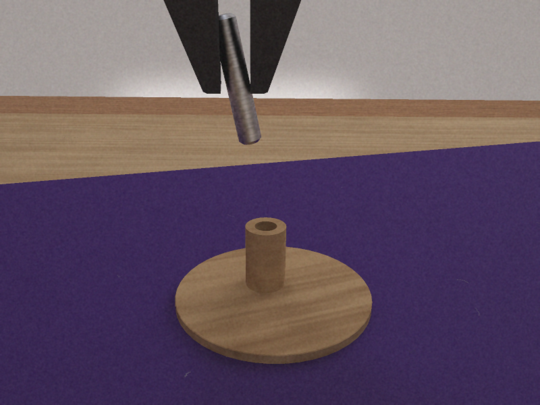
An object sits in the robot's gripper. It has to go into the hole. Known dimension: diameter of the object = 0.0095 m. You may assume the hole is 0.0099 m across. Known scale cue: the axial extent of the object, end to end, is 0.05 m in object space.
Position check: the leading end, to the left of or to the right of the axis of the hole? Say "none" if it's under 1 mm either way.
Left
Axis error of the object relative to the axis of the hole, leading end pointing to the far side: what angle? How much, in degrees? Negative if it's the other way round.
0
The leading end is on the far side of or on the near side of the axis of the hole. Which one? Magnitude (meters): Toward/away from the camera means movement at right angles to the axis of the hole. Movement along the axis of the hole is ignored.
Near side, 0.001 m
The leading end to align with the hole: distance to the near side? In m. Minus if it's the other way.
-0.001
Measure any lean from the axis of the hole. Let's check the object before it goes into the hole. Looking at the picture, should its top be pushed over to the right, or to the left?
Right
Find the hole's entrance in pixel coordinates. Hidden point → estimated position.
(265, 226)
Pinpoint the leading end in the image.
(250, 142)
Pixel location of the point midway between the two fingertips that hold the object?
(235, 88)
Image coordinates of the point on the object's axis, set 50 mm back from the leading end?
(223, 15)
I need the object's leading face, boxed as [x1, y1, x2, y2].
[243, 139, 258, 144]
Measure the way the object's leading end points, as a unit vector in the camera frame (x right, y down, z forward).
[0.19, 0.90, 0.39]
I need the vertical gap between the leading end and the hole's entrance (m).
0.039 m
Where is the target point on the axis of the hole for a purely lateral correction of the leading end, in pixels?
(266, 141)
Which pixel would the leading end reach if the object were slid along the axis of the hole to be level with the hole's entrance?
(251, 227)
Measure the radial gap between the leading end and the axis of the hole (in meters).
0.007 m
